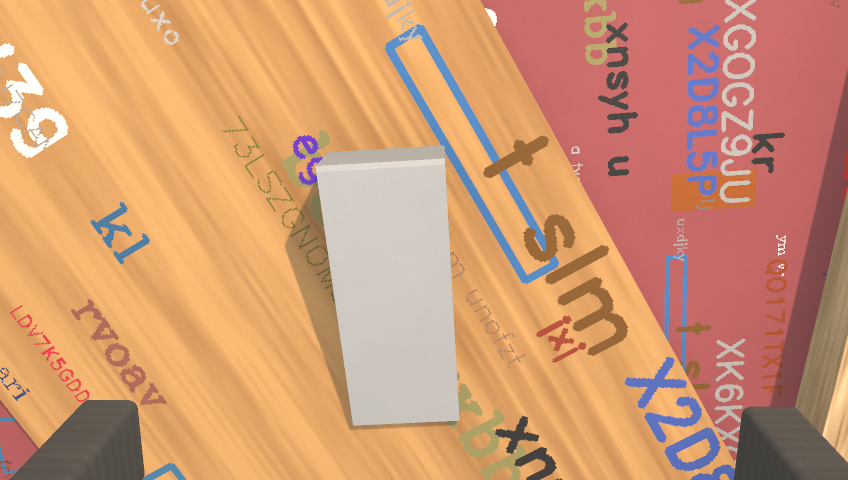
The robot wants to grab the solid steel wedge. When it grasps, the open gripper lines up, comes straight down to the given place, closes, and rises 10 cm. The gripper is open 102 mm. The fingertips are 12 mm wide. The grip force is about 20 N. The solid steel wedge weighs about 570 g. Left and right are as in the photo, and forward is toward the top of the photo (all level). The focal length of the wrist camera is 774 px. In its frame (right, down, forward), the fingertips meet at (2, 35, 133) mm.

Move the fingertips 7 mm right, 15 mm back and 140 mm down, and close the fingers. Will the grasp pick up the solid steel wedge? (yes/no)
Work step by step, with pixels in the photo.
Open fingertips: (313, 274) and (604, 276)
Their height above the table: 15 mm
Way in: clear.
The fingers overlap it by 6 mm from their tips.
Width at the pads: 41 mm
Once gripped, the pads press on it head-on.
Weight: about 570 g
Center of mass: (392, 261), 3 mm horizontally from the middle of where it's gripped
The pads can hold that.
Answer: yes

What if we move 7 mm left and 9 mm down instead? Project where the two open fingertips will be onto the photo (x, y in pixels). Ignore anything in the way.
(120, 415) and (679, 421)

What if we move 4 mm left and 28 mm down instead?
(174, 370) and (668, 375)

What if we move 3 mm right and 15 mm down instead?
(186, 400) and (724, 406)

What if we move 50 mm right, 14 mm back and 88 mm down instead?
(434, 327) and (794, 330)

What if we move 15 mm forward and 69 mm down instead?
(237, 245) and (641, 248)

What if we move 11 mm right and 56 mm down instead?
(274, 321) and (698, 325)

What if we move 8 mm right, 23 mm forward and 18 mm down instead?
(206, 279) and (756, 283)
